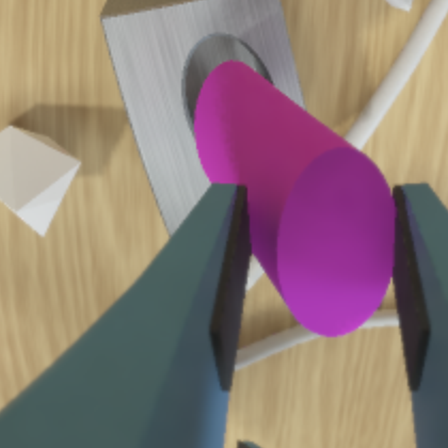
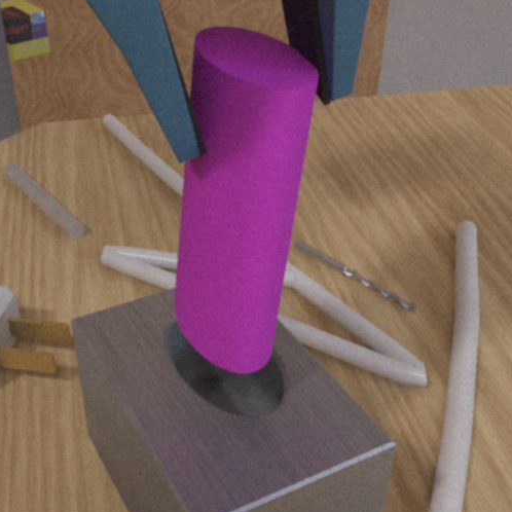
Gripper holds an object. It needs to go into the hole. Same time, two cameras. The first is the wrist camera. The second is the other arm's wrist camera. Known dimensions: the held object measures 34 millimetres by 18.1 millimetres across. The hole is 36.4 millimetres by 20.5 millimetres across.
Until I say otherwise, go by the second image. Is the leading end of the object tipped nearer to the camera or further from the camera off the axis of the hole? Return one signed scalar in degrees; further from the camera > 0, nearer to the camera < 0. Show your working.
Leading end at (221, 320)
50 mm back along its center line: (251, 77)
If it were straight, that would be at (221, 82)
The difference has a component of 7.1 px further from the camera
At about 2.29 px/mm, that's 7.1 / 2.29 = 3.1 mm
Its rear end leans asin(3.1 / 50) = 4° that way, so its leading end points nearer to the camera
So: -4
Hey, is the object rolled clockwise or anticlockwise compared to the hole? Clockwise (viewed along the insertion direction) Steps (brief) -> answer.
Across its leading end, its midline runs from (179, 324) to (262, 316)
Matched to the hole, that would run from (182, 329) to (259, 311)
So it's rolled about 11° clockwise
So: clockwise
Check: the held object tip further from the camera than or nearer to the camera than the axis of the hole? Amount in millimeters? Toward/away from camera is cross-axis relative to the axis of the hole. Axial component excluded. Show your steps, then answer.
The second image: leading end at (221, 320), hole at (223, 356)
The first image: leading end at (235, 132), hole at (232, 107)
Let g be the gap along the axis, d the offset away from the second image's camera, and s the offset to the right in the second image
s ≈ -0.4 mm
In the second image it looks 7.4 mm out along the axis: 0.75 g + 0.66 d = 7.4
In the first image it looks 5.5 mm out along the axis: 0.37 g - 0.76 d + 0.54 s = 5.5
Solving: g = 11.5 mm, d = -1.9 mm
So: nearer, 1.9 mm
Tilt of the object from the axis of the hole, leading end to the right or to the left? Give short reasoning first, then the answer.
Leading end at (221, 320)
50 mm back along its center line: (251, 77)
If it were straight, that would be at (221, 82)
The difference has a component of 29.7 px to the right
At about 6.04 px/mm, that's 29.7 / 6.04 = 4.9 mm
Its rear end leans asin(4.9 / 50) = 6° that way, so its leading end points to the left
So: left
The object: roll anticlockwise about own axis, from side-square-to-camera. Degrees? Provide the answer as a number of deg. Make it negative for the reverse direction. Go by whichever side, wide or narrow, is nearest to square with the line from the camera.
21
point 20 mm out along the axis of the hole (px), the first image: (246, 139)
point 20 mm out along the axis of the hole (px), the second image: (223, 281)
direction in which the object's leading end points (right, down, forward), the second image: [-0.09, 0.83, 0.55]
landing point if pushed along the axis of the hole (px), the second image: (221, 363)
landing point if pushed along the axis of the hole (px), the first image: (228, 114)
